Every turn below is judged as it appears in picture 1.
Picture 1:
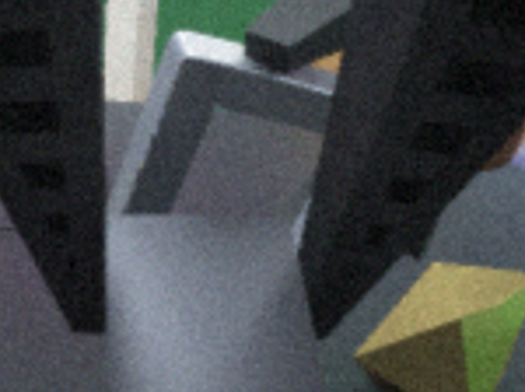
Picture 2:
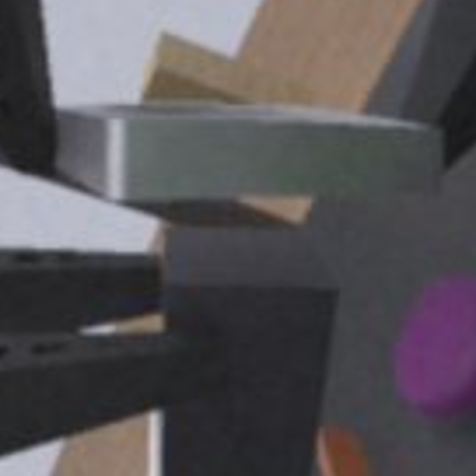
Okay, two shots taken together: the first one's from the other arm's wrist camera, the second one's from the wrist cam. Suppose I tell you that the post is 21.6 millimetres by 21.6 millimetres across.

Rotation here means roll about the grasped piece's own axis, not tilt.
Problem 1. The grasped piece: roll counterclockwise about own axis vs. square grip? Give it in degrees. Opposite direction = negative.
-17
